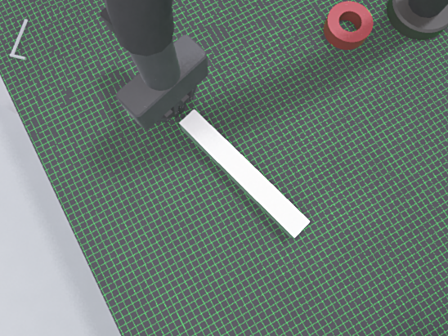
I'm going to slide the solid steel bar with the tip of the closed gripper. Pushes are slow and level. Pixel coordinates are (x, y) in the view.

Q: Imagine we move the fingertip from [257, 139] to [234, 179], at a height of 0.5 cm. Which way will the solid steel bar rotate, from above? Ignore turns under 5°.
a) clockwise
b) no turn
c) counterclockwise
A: c
